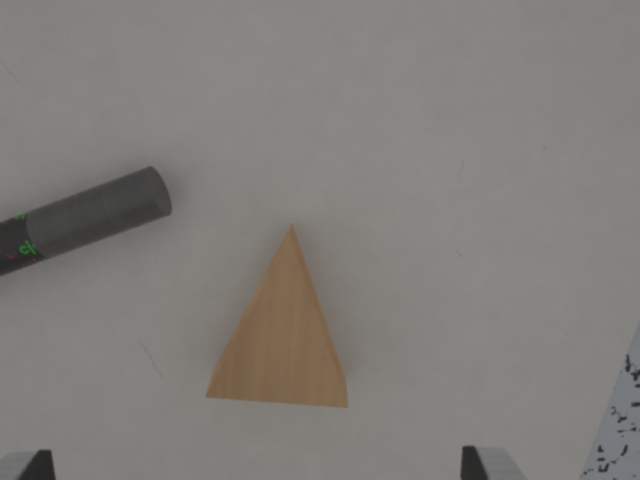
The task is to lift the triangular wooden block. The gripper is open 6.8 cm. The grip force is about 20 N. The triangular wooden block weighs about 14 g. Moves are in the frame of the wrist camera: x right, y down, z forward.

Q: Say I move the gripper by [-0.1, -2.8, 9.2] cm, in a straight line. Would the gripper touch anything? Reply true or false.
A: false

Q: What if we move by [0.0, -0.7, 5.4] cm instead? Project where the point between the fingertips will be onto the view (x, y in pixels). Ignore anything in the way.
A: [279, 357]

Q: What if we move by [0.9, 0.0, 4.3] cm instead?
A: [315, 396]
